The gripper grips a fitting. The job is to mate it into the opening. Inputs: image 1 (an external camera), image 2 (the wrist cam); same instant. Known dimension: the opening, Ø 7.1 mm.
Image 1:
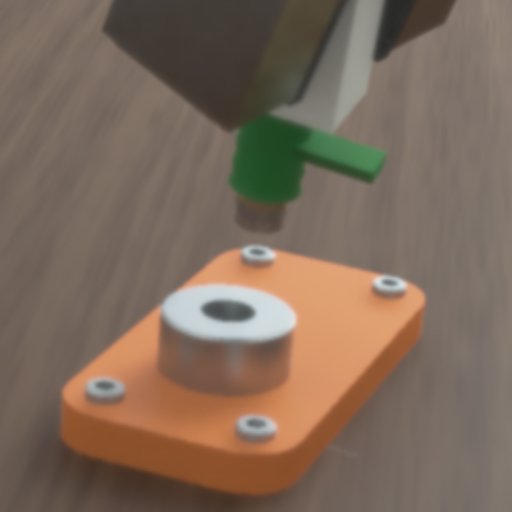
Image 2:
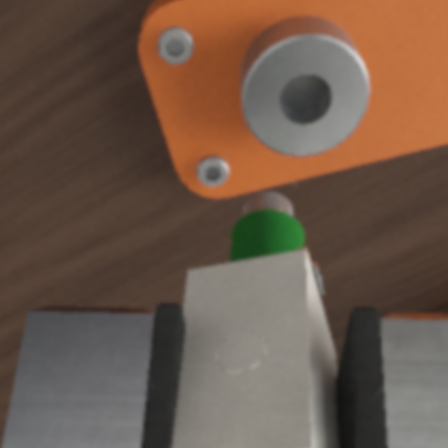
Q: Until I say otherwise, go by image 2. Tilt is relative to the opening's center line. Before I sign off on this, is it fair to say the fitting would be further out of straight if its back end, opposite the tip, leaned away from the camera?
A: Yes
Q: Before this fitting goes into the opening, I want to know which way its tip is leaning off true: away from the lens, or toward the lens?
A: Toward the lens
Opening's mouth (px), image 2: (305, 99)
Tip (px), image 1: (258, 221)
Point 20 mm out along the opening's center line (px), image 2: (324, 170)
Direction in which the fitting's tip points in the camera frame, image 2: [0.08, -0.74, 0.67]
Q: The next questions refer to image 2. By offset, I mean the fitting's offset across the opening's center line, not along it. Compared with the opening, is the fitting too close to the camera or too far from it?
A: Too far
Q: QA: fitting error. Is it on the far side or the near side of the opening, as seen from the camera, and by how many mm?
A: Far side, 5.9 mm
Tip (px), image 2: (267, 210)
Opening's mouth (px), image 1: (228, 311)
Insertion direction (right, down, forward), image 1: [-0.11, 0.91, 0.41]
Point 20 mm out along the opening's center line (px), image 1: (241, 163)
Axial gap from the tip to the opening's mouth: 16.2 mm
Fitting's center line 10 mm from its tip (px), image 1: (271, 148)
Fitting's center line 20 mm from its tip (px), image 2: (265, 330)
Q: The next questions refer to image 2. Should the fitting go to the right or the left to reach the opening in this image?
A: The right
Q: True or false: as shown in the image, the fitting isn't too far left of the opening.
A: False
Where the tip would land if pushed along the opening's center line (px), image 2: (259, 151)
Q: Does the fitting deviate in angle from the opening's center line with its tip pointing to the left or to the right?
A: Right
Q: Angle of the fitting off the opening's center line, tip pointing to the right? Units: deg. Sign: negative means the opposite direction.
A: +6
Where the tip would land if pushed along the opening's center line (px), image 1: (247, 342)
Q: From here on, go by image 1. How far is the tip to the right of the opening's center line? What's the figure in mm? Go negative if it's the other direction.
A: +2.7
